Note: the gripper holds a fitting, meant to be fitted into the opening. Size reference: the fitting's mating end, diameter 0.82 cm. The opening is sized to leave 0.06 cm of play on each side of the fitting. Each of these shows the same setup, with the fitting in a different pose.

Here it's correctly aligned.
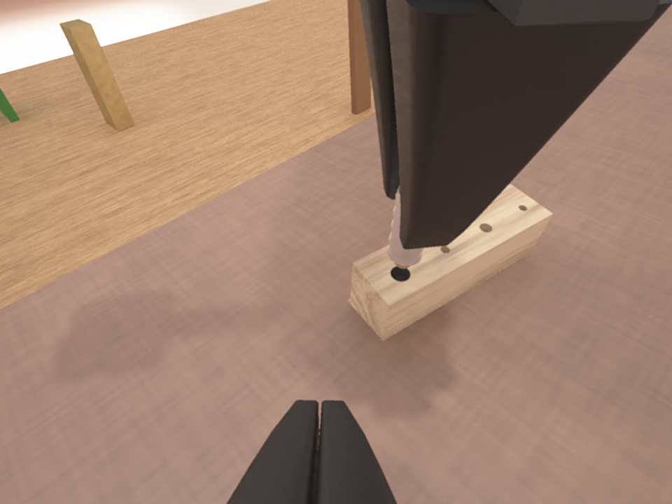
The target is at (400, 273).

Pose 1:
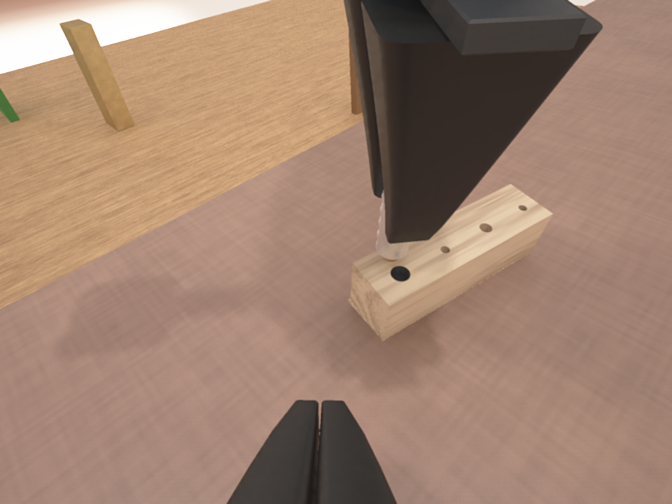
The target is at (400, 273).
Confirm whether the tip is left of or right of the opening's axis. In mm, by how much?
Left, 6.0 mm
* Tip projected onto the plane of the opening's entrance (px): (390, 255)

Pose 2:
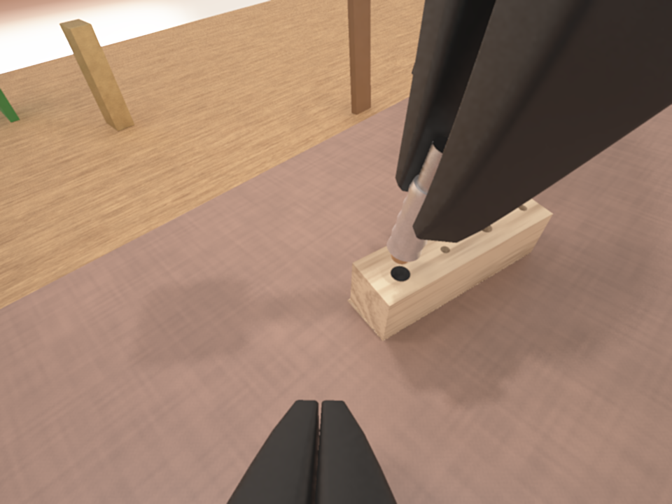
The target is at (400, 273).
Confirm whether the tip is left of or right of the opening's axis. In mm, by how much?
Left, 1.7 mm
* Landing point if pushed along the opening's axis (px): (396, 272)

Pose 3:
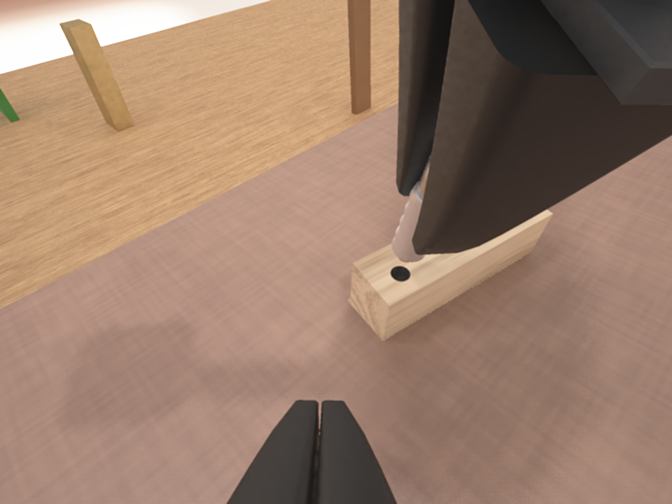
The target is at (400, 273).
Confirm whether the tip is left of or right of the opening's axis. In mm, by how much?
Right, 0.6 mm
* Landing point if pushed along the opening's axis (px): (402, 271)

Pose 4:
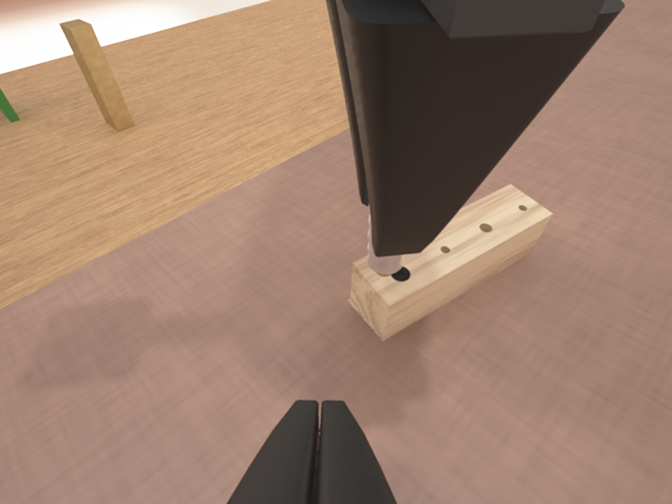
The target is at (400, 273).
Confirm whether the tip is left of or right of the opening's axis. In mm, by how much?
Left, 7.3 mm
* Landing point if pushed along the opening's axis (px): (382, 281)

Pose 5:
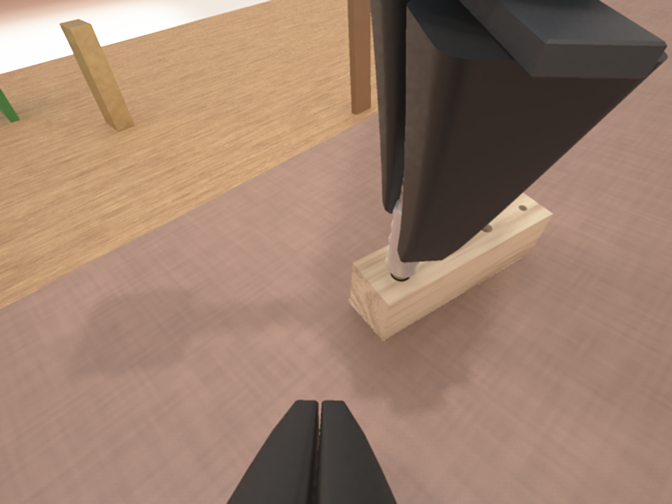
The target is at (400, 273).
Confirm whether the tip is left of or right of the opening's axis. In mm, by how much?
Left, 0.1 mm
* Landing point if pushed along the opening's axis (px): (400, 272)

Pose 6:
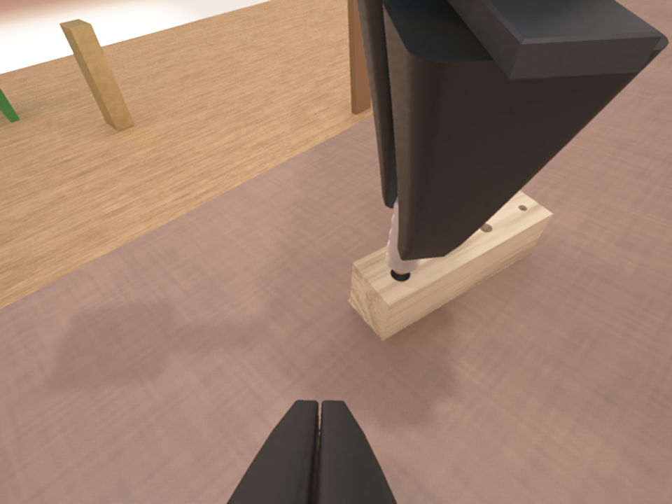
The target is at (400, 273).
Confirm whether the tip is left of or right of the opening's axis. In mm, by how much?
Left, 0.4 mm
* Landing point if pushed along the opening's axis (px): (399, 273)

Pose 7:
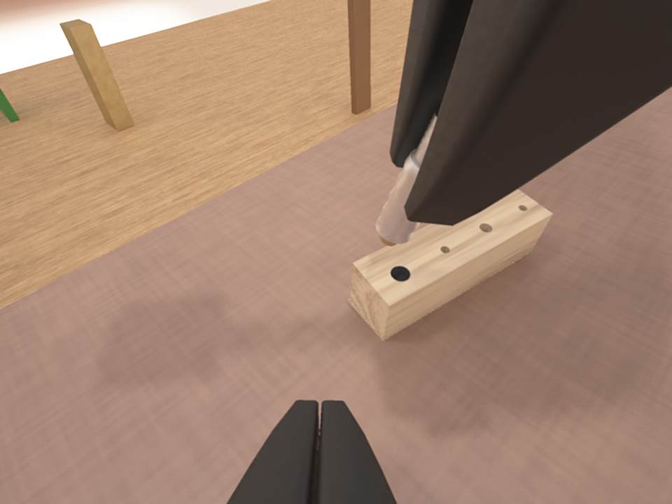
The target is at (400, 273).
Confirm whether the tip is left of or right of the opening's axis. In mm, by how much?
Left, 7.7 mm
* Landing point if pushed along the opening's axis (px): (382, 276)
